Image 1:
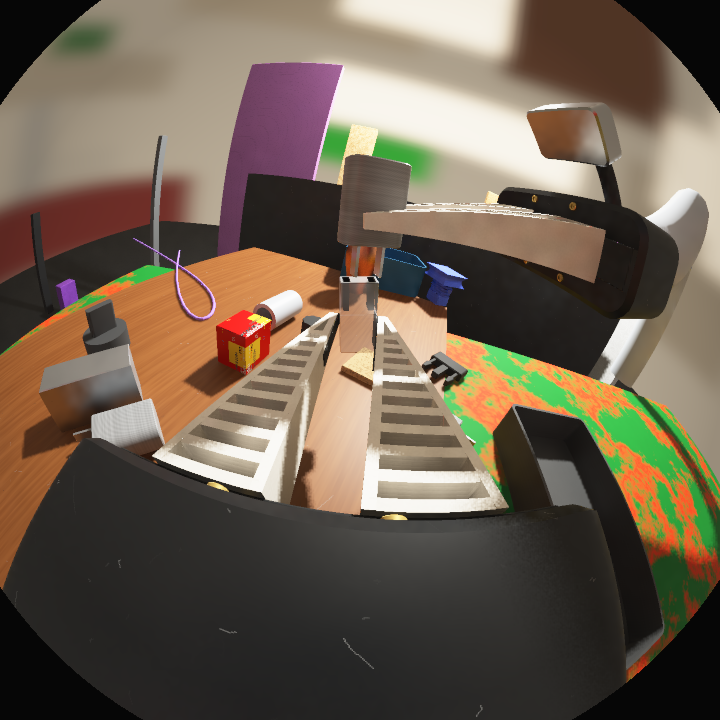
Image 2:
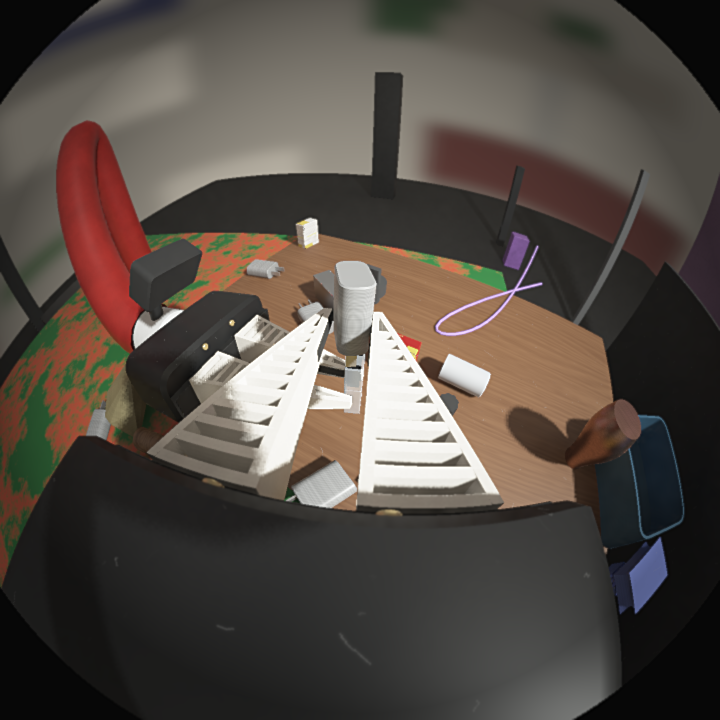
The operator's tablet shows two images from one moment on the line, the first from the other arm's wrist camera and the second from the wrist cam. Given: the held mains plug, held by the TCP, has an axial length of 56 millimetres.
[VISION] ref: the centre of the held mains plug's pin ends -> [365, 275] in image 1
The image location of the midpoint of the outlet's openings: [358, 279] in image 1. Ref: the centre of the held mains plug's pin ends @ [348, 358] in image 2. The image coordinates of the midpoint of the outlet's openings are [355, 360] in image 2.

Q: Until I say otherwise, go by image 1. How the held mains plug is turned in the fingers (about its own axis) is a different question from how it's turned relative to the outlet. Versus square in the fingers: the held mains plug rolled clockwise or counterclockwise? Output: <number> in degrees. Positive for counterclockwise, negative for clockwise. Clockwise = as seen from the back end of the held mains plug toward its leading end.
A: 15.1
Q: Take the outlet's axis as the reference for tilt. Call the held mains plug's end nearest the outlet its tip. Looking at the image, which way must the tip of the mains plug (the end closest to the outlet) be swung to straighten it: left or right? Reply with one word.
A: right
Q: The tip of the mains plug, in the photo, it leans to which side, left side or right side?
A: left
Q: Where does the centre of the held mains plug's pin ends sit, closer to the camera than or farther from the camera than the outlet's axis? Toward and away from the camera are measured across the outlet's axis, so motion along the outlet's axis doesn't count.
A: closer
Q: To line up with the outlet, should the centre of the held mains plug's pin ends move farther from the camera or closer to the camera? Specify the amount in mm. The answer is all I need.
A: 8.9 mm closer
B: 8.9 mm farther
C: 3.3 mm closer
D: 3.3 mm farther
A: D
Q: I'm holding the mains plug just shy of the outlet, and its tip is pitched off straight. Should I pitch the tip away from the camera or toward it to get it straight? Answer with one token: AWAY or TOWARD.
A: AWAY
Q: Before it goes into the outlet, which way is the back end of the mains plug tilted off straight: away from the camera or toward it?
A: The back end is tilted 1.7° away from the camera.
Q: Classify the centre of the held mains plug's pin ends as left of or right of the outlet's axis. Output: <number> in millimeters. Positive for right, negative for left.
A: 3.3
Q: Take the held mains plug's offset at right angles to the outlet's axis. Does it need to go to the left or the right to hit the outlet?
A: left
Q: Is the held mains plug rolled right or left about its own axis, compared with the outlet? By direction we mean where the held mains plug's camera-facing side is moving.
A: right
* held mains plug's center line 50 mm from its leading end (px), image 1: [377, 173]
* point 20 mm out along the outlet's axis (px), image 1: [359, 240]
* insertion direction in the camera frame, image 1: [-0.03, 0.85, 0.52]
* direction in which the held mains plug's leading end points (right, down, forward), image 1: [-0.10, 0.86, 0.50]
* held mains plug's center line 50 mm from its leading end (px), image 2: [353, 284]
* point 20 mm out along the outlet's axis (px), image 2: [356, 333]
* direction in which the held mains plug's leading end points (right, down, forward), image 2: [-0.07, 0.75, 0.66]
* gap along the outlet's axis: 2.9 mm
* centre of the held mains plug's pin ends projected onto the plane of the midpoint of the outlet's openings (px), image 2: [348, 362]
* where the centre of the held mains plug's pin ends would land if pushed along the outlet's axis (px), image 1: [365, 281]
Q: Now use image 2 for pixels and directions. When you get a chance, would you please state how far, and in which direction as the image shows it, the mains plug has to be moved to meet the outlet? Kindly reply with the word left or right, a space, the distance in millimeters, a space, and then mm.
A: right 3.9 mm
